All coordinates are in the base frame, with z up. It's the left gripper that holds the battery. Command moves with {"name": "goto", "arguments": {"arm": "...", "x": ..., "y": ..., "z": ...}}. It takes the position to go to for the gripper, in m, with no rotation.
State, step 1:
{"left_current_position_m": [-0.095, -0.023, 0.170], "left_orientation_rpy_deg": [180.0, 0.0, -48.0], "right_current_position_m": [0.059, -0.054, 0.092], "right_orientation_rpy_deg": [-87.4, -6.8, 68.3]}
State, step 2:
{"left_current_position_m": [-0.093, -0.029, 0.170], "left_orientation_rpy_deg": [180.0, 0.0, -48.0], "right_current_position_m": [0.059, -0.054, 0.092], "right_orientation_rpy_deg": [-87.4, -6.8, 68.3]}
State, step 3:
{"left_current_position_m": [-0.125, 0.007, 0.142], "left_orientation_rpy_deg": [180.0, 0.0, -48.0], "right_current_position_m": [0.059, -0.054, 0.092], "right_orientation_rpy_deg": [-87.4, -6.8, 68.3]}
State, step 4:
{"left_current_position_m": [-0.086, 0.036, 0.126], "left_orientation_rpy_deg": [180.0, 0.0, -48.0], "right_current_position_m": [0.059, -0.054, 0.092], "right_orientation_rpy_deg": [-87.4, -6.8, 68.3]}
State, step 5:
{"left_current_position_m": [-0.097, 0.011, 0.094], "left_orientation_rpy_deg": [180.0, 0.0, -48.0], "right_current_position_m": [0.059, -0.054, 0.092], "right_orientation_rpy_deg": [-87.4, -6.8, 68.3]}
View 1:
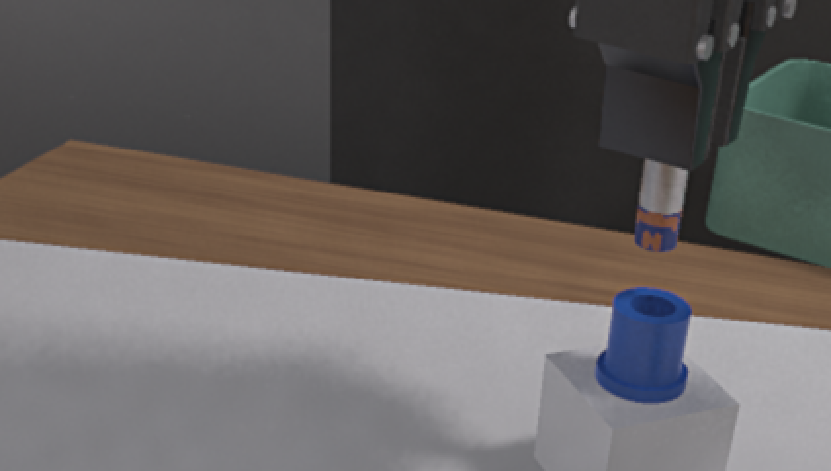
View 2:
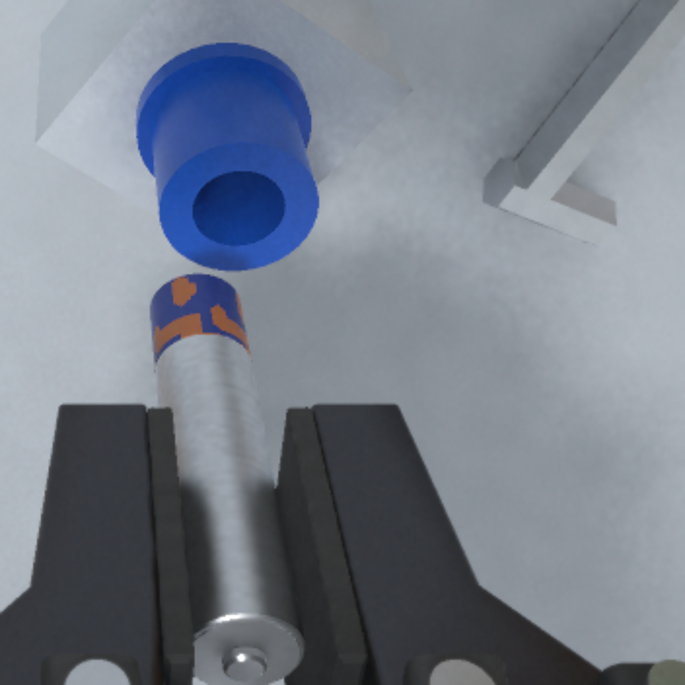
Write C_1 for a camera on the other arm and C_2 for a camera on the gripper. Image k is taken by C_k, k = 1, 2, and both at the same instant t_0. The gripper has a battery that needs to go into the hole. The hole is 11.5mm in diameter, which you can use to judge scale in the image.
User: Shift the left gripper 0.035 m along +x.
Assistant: {"name": "goto", "arguments": {"arm": "left", "x": -0.062, "y": 0.011, "z": 0.094}}

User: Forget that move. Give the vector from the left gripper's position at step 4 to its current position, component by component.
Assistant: [-0.011, -0.025, -0.032]
